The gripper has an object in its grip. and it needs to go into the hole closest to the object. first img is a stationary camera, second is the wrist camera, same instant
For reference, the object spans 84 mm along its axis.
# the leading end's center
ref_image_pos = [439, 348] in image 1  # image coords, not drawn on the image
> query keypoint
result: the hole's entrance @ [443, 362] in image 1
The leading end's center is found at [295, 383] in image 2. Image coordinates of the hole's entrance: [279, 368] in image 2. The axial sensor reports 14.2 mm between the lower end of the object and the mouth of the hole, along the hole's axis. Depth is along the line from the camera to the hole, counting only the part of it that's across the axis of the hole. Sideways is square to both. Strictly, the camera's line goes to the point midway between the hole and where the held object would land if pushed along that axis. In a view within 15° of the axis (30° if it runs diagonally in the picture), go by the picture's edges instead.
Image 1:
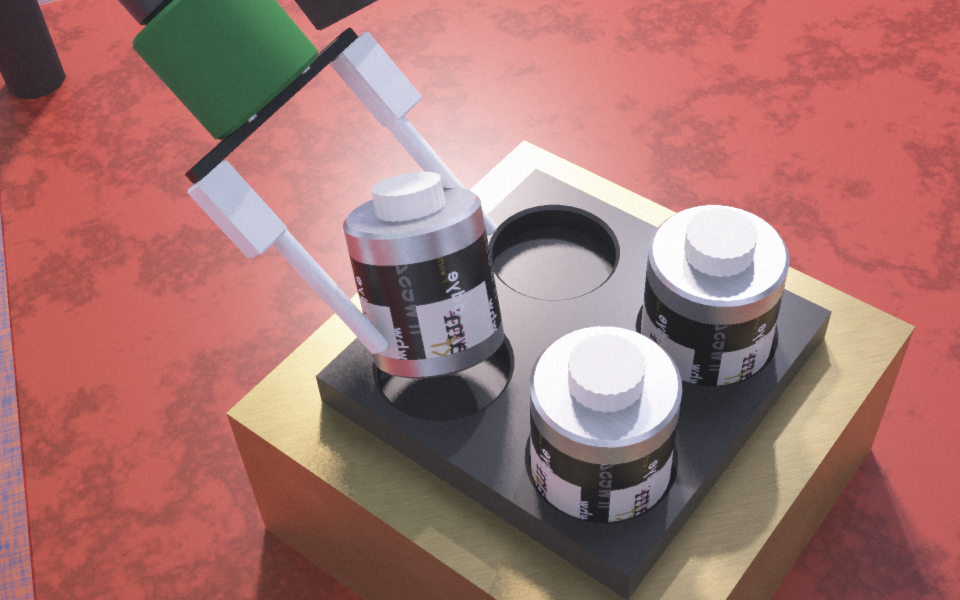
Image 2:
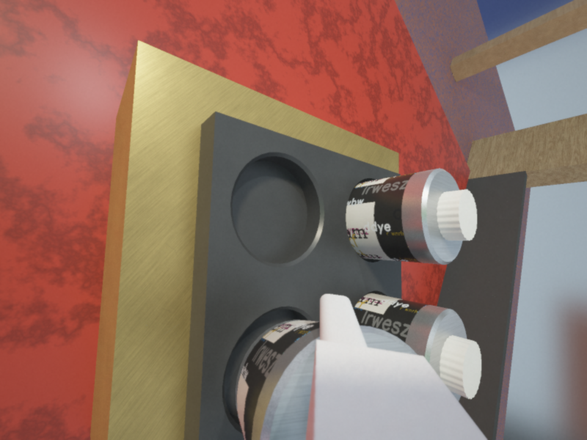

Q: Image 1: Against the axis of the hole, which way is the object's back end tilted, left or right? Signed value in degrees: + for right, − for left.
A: -5
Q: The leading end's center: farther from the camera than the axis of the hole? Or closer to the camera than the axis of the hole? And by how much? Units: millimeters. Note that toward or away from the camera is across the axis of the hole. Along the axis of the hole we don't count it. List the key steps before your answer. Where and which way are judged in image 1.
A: Image 1: leading end at [439, 348], hole at [443, 362]
Image 2: leading end at [295, 383], hole at [279, 368]
Let g be the gap along the axis, d the offset away from image 1's camera, and s the offset to the right in image 1
s ≈ -1.3 mm
In image 1 it looks 6.9 mm out along the axis: 0.62 g + 0.78 d = 6.9
In image 2 it looks 11.3 mm out along the axis: 0.69 g - 0.72 d + 0.1 s = 11.3
Solving: g = 14.1 mm, d = -2.4 mm
=> Closer, 2.4 mm
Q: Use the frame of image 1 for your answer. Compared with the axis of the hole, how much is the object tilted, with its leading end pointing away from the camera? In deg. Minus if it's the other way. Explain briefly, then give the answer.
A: If it were straight, the object would be seen about 39° from end-on
It's seen about 65° from end-on
Its back end leans 65 - 39 = 26° farther from the camera, so its leading end points closer to the camera
=> -26
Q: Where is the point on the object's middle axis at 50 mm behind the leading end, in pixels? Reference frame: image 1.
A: [419, 252]
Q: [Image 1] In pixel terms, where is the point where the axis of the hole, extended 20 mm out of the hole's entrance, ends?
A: [440, 336]
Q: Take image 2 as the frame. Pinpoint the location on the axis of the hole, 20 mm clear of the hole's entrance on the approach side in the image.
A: [301, 383]
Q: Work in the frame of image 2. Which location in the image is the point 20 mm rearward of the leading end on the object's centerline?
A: [308, 394]
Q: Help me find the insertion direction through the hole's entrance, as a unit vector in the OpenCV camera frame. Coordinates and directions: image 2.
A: [-0.63, 0.05, 0.78]
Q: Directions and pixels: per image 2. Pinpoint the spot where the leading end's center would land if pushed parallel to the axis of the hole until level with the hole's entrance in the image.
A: [280, 372]
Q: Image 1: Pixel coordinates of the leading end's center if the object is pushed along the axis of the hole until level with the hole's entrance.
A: [441, 366]
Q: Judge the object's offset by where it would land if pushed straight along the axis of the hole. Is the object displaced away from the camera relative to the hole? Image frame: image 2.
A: Yes
